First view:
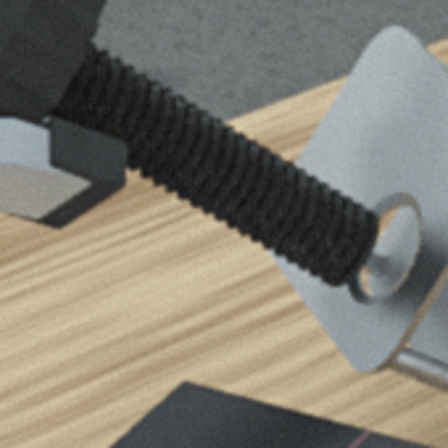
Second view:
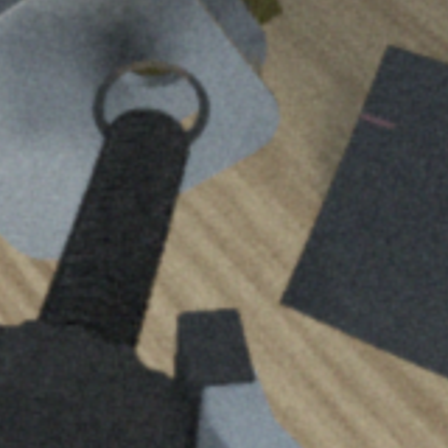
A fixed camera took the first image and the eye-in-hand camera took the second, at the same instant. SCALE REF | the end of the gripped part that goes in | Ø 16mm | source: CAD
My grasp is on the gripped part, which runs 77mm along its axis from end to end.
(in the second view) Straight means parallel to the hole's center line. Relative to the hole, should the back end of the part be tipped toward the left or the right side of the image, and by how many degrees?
Toward the right side, 10 degrees
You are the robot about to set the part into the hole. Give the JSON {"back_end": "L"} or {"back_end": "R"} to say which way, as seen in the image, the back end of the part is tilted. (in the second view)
{"back_end": "L"}
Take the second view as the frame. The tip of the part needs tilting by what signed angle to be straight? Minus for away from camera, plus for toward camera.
-2°
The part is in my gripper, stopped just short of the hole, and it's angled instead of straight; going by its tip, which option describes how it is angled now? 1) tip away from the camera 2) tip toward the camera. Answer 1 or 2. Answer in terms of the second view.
2
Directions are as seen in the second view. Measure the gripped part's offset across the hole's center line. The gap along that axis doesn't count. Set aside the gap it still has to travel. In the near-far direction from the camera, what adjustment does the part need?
Move it nearer the camera.
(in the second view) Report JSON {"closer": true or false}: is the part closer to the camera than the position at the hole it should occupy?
{"closer": false}
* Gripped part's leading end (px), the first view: (354, 250)
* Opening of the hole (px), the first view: (383, 248)
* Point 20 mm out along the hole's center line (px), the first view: (293, 208)
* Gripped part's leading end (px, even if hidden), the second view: (149, 140)
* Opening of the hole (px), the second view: (151, 110)
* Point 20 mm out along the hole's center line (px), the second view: (150, 176)
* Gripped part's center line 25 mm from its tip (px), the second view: (120, 229)
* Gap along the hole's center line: 3.0 mm
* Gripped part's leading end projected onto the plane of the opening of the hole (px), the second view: (149, 130)
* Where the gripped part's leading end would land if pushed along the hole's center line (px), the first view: (368, 256)
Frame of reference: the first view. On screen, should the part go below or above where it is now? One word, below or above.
above
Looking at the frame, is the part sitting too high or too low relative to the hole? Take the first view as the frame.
Too low
